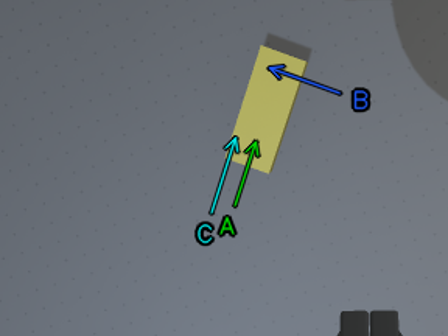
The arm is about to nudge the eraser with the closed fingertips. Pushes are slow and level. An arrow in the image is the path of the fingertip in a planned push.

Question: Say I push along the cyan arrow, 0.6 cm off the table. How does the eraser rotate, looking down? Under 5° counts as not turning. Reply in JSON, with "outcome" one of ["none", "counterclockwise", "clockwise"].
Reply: {"outcome": "clockwise"}
